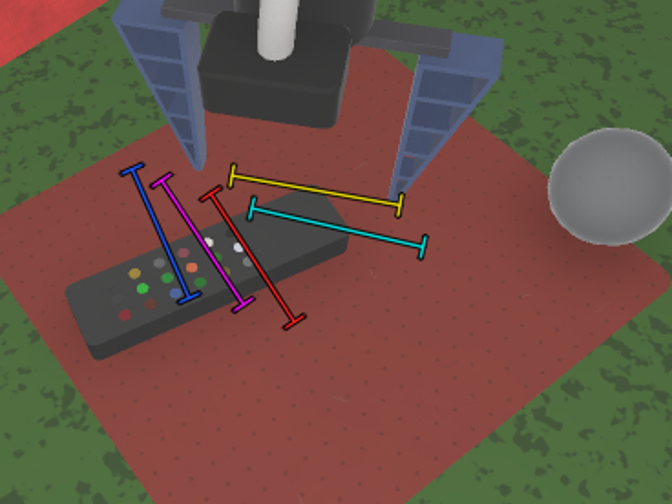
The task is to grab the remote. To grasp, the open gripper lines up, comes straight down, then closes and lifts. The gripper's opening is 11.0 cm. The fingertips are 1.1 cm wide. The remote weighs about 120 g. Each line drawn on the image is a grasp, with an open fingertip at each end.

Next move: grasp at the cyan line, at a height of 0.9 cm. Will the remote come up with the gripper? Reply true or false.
false
